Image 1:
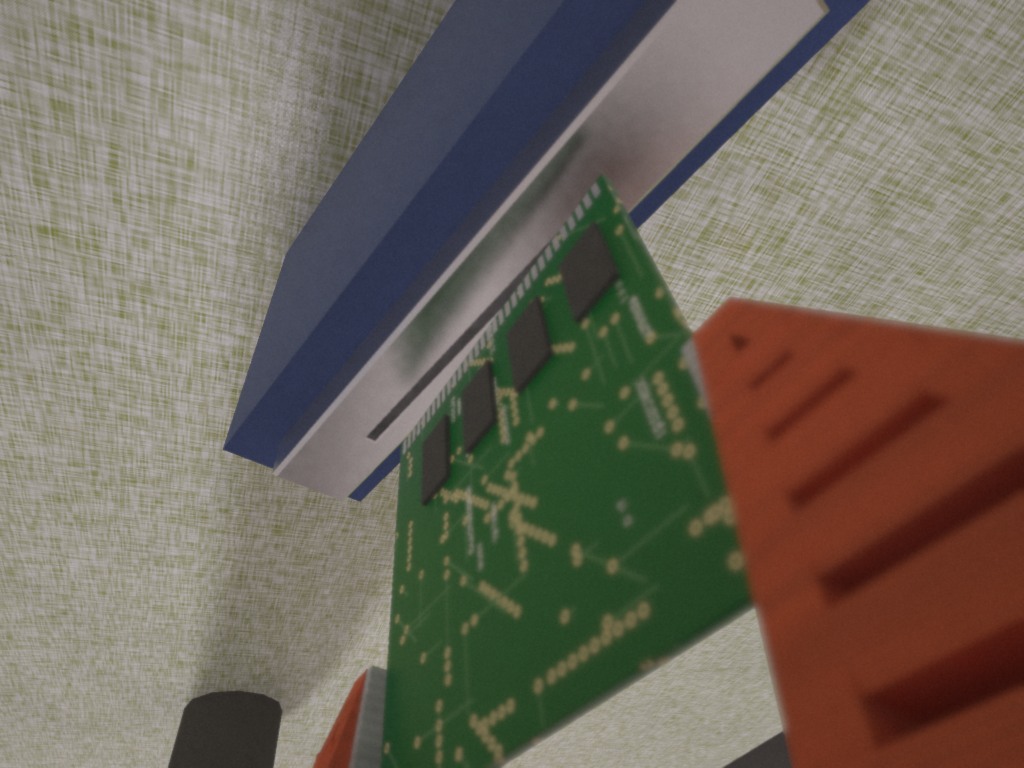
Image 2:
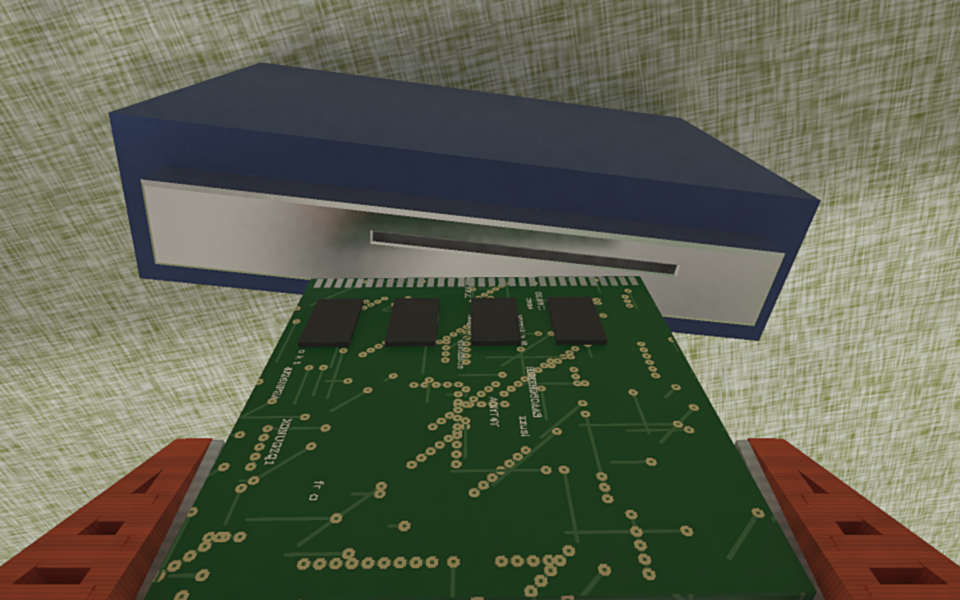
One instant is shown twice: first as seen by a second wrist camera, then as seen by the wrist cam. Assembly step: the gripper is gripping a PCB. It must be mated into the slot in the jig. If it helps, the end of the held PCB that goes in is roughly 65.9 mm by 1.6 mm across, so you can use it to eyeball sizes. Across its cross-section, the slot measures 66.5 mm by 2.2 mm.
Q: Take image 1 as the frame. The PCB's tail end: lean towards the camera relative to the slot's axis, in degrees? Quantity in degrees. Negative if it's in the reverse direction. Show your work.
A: Leading end at (488, 332)
50 mm back along its center line: (516, 586)
If it were straight, that would be at (525, 589)
The difference has a component of 4.1 px closer to the camera
At about 4.44 px/mm, that's 4.1 / 4.44 = 0.9 mm
Its tail end leans asin(0.9 / 50) = 1° that way, so its leading end points farther from the camera
So: 1
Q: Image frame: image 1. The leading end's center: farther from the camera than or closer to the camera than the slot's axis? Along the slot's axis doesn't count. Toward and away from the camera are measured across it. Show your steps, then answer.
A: Image 1: leading end at (488, 332), slot at (460, 345)
Image 2: leading end at (476, 280), slot at (527, 254)
Let g be the gap along the axis, d the offset away from image 1's camera, and s the offset to the right in image 1
s ≈ 5.5 mm
In image 1 it looks -2.0 mm out along the axis: 0.62 g + 0.79 d - 0.03 s = -2.0
In image 2 it looks -11.2 mm across the axis (right is positive): 0.93 d - 0.38 s = -11.2
Solving: g = 9.5 mm, d = -9.8 mm
So: Closer
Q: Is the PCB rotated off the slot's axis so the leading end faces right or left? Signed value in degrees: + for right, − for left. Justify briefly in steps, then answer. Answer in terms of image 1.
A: Leading end at (488, 332)
50 mm back along its center line: (516, 586)
If it were straight, that would be at (525, 589)
The difference has a component of 8.9 px left
At about 8.63 px/mm, that's 8.9 / 8.63 = 1.0 mm
Its tail end leans asin(1.0 / 50) = 1° that way, so its leading end points right
So: 1
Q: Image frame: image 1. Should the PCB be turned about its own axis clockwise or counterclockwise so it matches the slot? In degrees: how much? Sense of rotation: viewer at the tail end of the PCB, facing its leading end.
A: Clockwise, 7 degrees
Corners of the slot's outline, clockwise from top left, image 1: (569, 221), (578, 229), (376, 440), (367, 437)
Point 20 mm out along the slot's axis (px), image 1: (466, 415)
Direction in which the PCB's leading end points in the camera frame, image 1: [-0.08, -0.65, 0.75]
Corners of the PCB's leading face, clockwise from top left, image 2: (317, 277), (633, 275), (632, 282), (318, 284)
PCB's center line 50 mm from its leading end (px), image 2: (479, 473)
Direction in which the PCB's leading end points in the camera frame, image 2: [-0.01, -0.51, 0.86]
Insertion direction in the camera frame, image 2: [-0.02, -0.48, 0.87]
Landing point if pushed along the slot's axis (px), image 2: (475, 260)
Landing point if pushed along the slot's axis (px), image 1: (484, 301)
